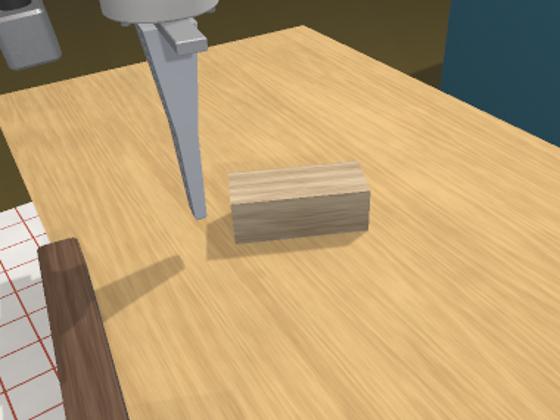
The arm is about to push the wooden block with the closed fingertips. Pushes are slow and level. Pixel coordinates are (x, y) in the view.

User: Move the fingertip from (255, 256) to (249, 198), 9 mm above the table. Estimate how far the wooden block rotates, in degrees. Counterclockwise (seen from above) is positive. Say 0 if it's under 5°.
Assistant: -46
